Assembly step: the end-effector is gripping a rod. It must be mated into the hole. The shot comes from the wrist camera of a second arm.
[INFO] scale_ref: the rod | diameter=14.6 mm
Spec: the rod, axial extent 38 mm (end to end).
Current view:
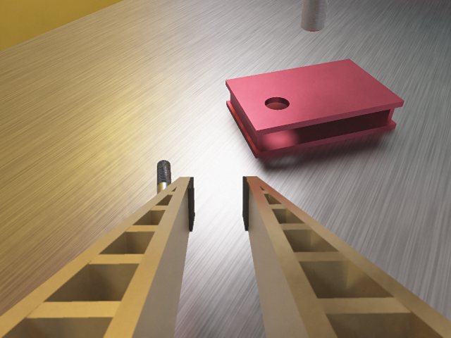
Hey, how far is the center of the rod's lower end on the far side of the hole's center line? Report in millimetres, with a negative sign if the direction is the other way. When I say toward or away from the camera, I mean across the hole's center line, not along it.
34.4
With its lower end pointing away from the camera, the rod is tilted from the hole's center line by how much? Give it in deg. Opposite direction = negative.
0
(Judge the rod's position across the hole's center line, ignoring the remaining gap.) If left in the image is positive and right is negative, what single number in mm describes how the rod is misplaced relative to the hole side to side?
-16.8 mm
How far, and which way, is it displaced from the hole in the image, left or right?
16.8 mm right
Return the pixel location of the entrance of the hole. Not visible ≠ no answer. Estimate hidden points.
(277, 103)
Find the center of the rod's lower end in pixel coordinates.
(312, 27)
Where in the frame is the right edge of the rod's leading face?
(322, 28)
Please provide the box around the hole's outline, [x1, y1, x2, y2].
[264, 96, 289, 110]
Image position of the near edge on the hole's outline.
(276, 109)
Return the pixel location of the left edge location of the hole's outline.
(264, 102)
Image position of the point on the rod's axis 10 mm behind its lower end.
(314, 11)
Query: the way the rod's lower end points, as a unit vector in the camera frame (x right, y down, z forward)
[0.04, 0.75, 0.67]
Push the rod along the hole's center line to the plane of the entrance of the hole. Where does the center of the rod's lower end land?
(305, 78)
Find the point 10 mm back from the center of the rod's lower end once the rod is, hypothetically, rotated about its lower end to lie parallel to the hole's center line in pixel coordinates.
(314, 11)
